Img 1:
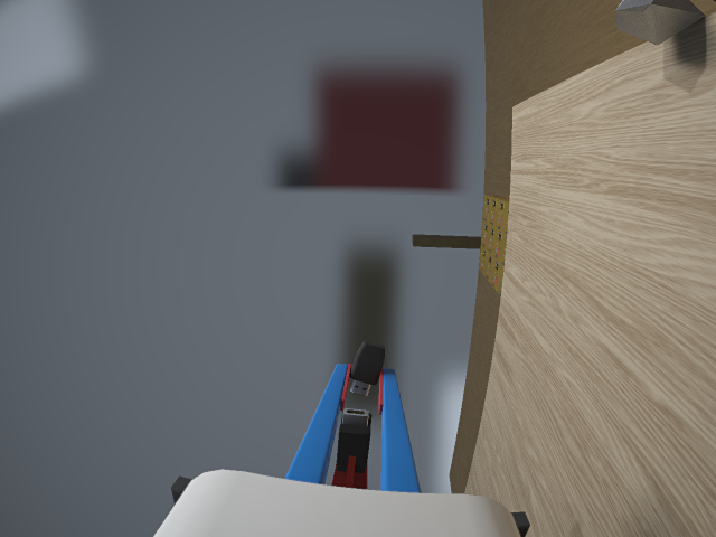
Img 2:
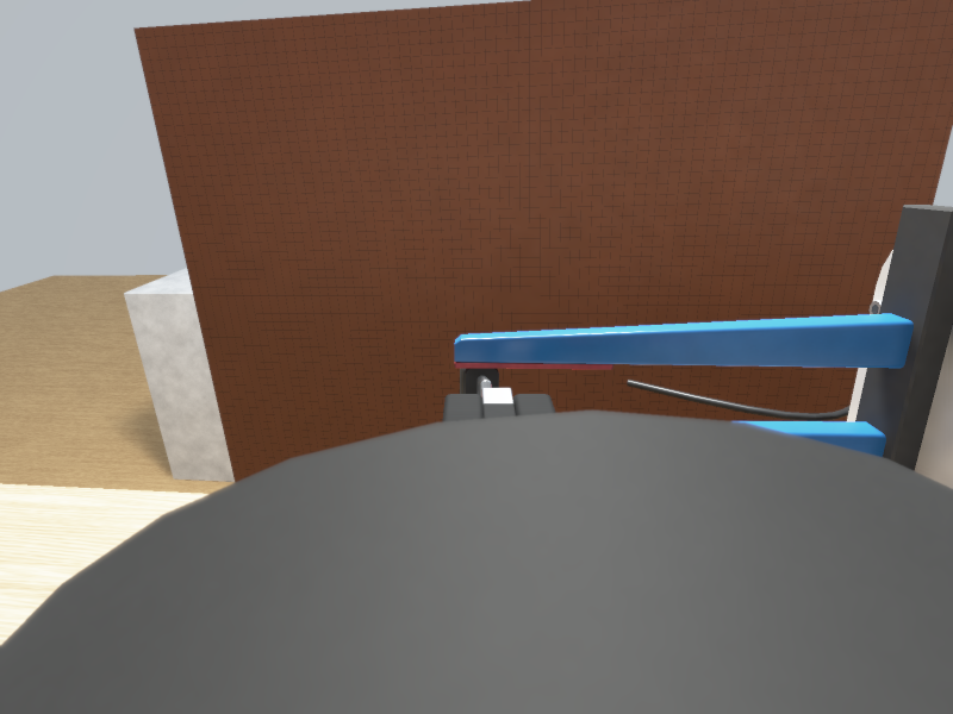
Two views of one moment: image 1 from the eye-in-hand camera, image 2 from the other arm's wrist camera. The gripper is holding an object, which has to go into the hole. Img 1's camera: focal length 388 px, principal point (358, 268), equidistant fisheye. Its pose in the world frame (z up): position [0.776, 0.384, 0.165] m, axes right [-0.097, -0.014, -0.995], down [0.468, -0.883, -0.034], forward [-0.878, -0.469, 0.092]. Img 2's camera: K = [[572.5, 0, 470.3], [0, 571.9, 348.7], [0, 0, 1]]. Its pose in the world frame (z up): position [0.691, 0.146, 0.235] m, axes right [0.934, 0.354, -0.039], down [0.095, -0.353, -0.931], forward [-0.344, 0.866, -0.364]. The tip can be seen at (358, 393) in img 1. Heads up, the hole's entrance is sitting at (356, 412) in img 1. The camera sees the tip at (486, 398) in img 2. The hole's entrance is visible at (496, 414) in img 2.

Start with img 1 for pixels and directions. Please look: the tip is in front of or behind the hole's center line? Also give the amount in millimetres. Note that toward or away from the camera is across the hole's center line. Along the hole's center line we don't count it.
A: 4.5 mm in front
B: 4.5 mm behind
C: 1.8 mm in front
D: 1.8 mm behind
D
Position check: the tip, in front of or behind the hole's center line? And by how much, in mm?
behind, 1.8 mm
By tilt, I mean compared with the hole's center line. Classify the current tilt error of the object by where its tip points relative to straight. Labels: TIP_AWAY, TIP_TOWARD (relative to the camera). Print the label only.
TIP_TOWARD
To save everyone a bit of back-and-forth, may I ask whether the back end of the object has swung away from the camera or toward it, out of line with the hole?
Away
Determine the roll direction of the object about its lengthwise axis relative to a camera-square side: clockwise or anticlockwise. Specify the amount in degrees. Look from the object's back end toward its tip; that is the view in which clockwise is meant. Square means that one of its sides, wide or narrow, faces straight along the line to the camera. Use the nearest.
Can't tell exactly from this view: somewhere between 2° clockwise and 27° anticlockwise. A closer look or another angle would help.
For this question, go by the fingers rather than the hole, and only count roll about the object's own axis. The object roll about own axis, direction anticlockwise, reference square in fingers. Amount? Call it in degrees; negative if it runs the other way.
1
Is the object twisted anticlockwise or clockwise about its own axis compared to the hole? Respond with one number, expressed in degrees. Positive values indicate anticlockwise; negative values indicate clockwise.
0
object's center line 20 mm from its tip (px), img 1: (371, 353)
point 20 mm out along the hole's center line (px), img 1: (360, 373)
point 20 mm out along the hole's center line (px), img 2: (492, 380)
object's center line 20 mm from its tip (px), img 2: (475, 383)
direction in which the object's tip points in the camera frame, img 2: [0.12, 0.10, -0.99]
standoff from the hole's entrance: 9.1 mm
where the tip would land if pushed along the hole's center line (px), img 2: (487, 415)
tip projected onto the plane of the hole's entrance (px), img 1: (356, 410)
